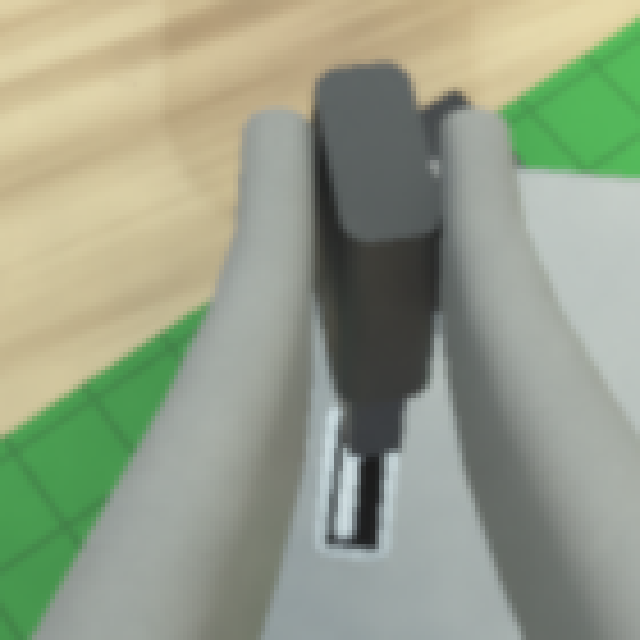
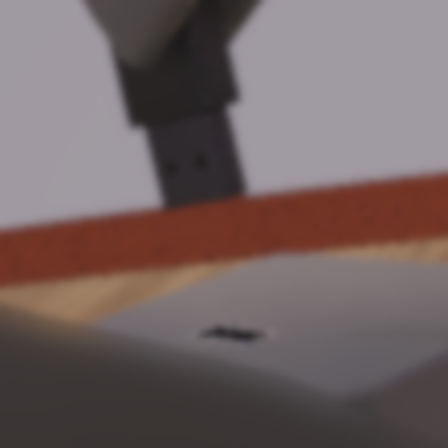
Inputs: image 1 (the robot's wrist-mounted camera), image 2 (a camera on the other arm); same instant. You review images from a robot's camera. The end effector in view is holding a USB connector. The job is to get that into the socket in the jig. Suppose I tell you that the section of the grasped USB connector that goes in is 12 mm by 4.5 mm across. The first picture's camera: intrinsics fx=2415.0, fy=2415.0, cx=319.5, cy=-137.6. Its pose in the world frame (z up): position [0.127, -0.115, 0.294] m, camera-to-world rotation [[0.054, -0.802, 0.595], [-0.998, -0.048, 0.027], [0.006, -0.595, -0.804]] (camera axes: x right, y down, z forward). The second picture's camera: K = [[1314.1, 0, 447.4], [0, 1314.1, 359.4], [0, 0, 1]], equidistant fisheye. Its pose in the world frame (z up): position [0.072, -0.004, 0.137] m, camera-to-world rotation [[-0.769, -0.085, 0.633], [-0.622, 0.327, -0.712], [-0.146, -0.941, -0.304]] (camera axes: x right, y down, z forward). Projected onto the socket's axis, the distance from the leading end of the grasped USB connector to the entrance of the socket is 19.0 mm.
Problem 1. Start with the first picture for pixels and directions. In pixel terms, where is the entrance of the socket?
[358, 481]
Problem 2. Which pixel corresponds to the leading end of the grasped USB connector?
[362, 390]
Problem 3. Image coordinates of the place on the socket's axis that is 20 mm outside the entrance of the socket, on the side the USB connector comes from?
[362, 386]
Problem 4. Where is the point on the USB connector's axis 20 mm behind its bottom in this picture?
[370, 258]
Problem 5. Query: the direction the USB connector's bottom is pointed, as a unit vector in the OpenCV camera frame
[-0.02, 0.67, 0.75]
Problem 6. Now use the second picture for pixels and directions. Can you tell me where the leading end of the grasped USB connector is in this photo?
[206, 202]
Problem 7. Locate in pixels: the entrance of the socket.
[232, 335]
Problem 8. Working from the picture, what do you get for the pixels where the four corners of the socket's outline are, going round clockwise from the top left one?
[193, 336], [218, 326], [273, 333], [247, 344]
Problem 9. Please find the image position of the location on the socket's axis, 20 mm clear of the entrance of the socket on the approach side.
[205, 195]
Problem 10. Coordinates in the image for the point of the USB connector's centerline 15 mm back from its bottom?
[180, 95]
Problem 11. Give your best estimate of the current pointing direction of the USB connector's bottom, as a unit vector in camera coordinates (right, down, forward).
[0.21, 0.95, 0.24]
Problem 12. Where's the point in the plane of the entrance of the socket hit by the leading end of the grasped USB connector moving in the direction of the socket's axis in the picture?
[232, 335]
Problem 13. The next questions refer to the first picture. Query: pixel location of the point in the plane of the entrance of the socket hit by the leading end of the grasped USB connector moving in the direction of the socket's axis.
[358, 480]
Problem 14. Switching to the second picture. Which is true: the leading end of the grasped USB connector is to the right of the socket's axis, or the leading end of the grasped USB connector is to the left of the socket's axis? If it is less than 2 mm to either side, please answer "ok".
ok
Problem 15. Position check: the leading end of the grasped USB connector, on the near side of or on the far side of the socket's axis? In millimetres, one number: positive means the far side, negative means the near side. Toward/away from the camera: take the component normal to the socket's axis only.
0.1
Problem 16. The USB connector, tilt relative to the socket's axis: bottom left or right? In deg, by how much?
3.1° right
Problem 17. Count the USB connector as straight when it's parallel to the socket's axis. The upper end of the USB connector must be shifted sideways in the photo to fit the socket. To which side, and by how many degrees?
Right, 3.1°
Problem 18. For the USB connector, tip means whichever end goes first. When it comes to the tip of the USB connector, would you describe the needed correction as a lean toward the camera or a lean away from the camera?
Away
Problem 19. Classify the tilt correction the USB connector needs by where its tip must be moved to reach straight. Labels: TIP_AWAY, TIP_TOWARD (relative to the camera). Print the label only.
TIP_AWAY
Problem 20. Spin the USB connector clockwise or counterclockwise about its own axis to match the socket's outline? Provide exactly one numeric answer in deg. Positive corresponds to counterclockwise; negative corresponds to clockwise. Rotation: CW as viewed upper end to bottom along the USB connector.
-15.2
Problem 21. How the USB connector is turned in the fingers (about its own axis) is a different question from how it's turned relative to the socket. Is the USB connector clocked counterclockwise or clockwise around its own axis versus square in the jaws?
Counterclockwise
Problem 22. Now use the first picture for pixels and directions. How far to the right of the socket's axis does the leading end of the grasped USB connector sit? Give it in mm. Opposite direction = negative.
0.0
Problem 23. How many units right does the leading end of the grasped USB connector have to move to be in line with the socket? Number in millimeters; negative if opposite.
0.0
